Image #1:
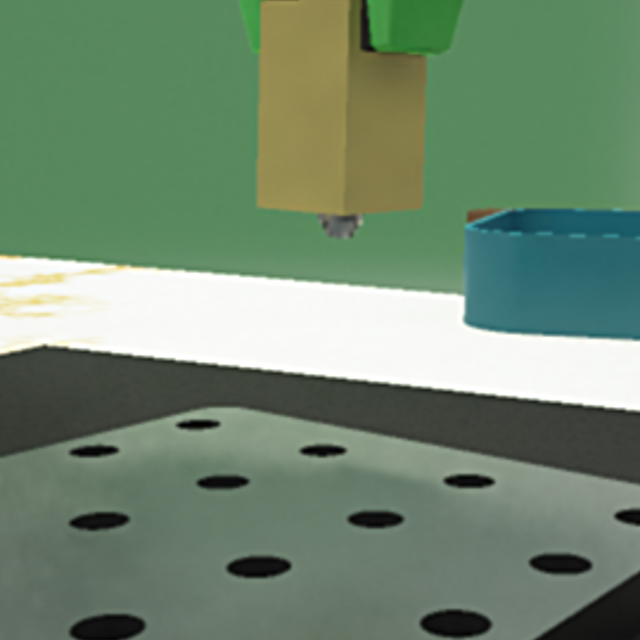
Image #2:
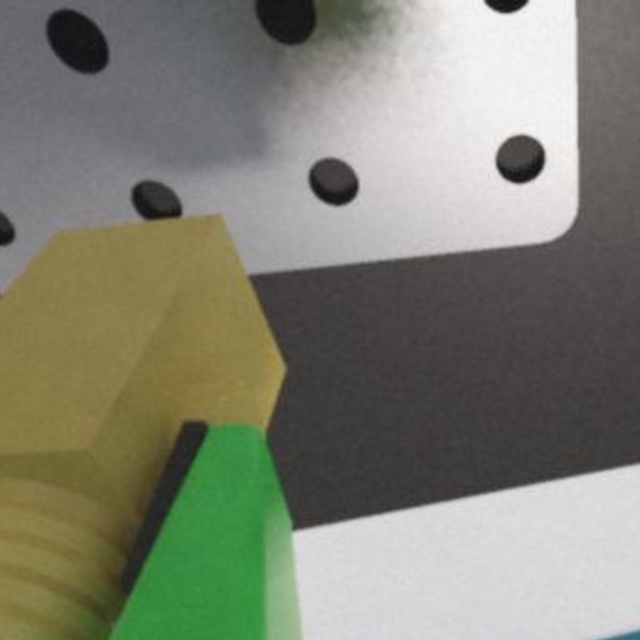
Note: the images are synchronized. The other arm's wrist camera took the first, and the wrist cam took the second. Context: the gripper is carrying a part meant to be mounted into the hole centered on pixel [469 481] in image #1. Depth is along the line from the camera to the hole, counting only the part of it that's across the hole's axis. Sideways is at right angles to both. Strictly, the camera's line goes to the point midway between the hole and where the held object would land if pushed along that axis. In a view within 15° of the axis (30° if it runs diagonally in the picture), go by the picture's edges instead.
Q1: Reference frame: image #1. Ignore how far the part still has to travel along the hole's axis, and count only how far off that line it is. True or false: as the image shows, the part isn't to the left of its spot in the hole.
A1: False
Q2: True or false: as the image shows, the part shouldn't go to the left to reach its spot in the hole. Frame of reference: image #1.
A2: True
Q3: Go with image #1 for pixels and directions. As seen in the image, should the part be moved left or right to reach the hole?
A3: Right
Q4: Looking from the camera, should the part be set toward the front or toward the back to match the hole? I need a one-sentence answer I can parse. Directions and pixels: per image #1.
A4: It should be set toward the front.
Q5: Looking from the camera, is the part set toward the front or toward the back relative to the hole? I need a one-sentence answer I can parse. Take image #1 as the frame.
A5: It is set toward the back.
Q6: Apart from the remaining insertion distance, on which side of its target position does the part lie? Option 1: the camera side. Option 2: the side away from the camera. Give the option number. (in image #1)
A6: 2
